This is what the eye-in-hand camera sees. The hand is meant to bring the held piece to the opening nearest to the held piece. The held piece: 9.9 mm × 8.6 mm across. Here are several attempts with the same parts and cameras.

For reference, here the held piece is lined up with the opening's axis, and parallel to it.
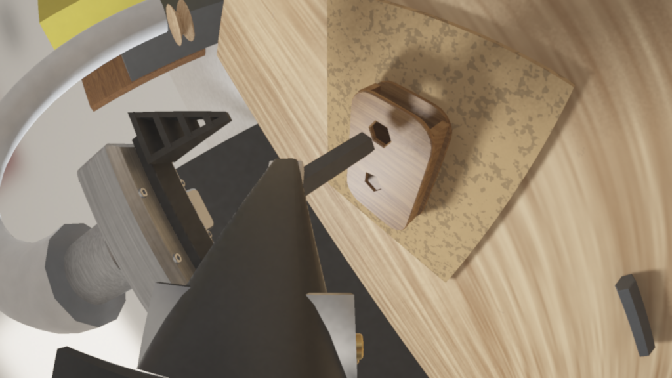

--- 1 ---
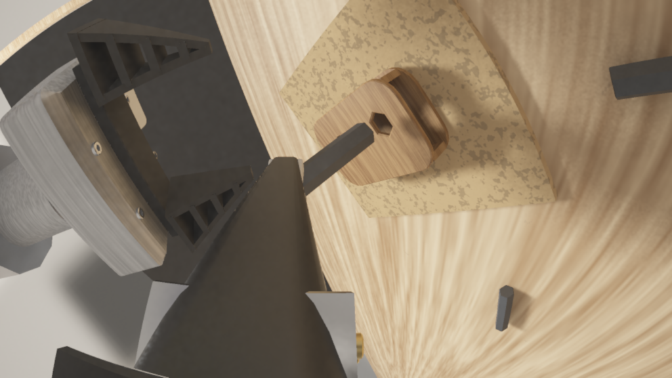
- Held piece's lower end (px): [366, 131]
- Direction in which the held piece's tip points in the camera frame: [0.73, -0.60, 0.33]
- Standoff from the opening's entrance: 8.9 mm

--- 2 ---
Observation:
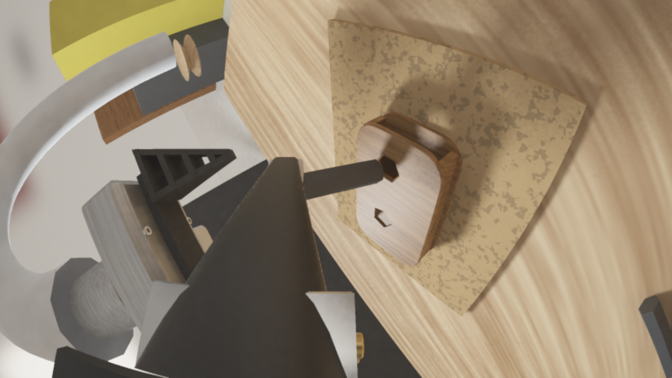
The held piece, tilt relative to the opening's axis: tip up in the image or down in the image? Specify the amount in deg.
Down, 18 deg
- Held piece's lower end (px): [377, 171]
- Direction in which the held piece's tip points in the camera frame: [0.88, -0.20, 0.42]
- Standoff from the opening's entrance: 4.0 mm

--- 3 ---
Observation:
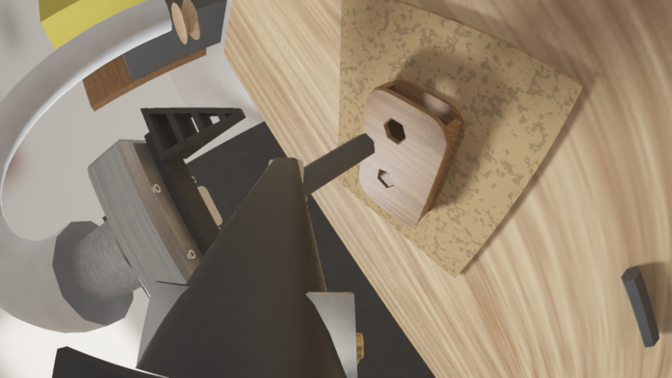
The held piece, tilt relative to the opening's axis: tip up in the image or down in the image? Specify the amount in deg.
Down, 1 deg
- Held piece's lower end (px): [367, 143]
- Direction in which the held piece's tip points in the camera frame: [0.75, -0.50, 0.43]
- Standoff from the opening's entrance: 14.7 mm

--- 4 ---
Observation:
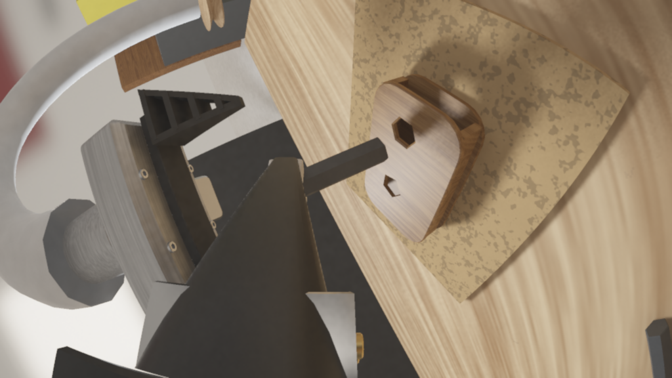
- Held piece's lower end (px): [381, 149]
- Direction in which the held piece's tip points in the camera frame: [0.90, -0.41, 0.17]
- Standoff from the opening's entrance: 8.4 mm
